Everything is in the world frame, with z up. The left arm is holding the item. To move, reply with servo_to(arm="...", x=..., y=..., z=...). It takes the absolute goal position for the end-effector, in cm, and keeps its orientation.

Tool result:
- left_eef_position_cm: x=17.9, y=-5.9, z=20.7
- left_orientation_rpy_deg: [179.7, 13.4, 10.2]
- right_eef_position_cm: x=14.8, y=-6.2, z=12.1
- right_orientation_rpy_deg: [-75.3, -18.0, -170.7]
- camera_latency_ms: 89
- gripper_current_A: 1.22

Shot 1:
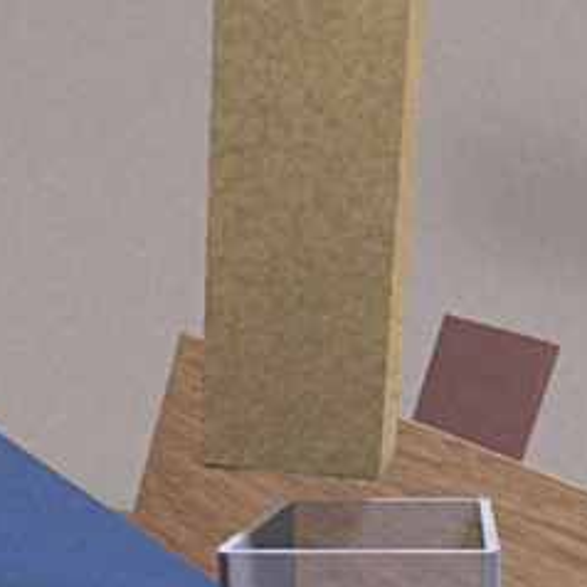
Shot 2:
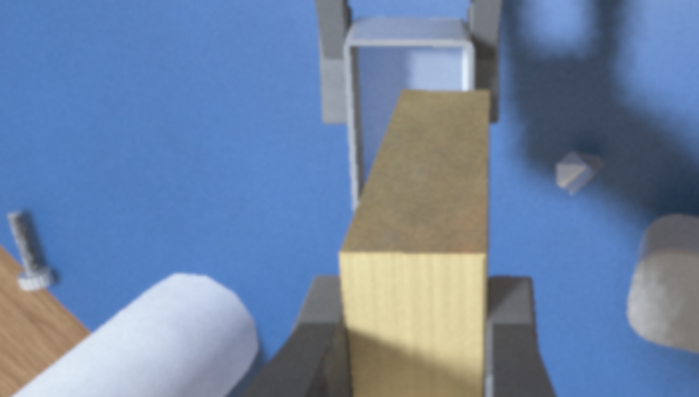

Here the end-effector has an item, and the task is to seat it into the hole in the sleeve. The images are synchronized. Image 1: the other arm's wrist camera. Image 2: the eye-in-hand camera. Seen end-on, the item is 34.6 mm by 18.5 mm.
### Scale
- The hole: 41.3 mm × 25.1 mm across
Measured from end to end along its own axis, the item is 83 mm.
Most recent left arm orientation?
[179.7, 13.4, 10.2]
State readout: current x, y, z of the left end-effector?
x=17.9, y=-5.9, z=20.7
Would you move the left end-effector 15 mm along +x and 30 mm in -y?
servo_to(arm="left", x=19.4, y=-8.9, z=20.7)
